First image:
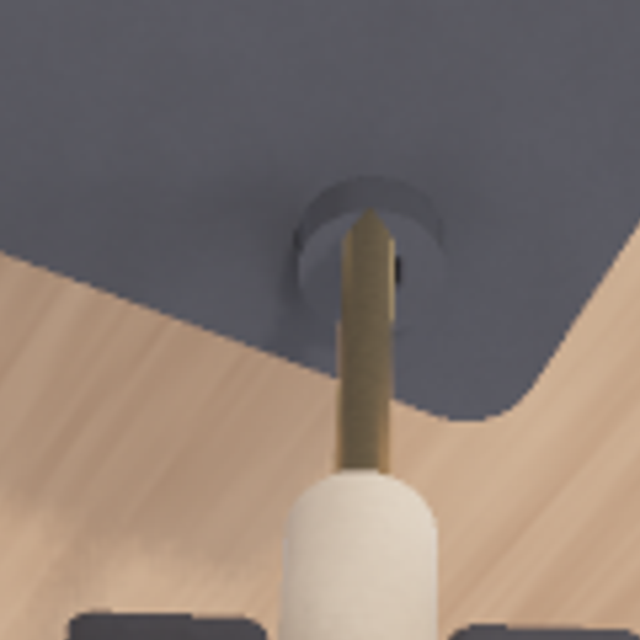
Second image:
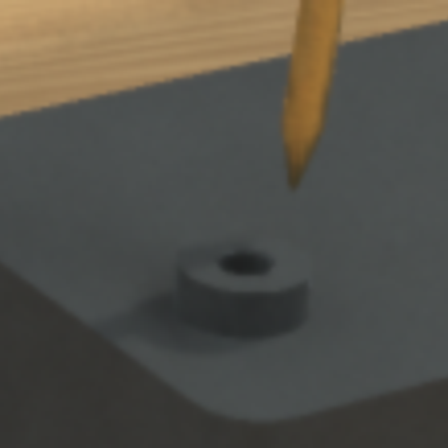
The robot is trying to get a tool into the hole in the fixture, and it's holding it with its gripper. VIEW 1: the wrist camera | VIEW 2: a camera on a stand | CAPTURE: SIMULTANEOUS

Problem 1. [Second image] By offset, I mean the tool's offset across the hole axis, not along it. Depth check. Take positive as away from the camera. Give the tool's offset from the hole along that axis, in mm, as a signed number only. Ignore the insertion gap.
+6
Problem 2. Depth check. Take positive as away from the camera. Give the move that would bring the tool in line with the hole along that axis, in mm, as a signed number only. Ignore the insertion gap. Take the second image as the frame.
-6
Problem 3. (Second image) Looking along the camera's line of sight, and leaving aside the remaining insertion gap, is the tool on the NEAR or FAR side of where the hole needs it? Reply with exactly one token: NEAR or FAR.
FAR
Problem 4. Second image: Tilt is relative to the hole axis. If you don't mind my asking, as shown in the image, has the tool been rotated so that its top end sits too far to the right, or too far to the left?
Its top end sits 3° too far to the right.
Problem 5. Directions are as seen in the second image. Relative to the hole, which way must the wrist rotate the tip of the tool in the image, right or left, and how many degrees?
Right, 3 degrees
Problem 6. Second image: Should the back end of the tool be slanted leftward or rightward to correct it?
It should be slanted leftward.
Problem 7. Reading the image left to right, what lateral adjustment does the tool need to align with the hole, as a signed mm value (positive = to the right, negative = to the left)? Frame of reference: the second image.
-3 mm
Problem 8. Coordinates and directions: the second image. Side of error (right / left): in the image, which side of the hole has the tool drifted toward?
Right
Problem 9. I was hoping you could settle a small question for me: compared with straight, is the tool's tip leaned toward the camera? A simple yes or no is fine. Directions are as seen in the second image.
Yes
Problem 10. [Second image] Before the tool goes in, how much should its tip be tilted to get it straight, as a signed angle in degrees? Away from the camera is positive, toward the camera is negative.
+10°
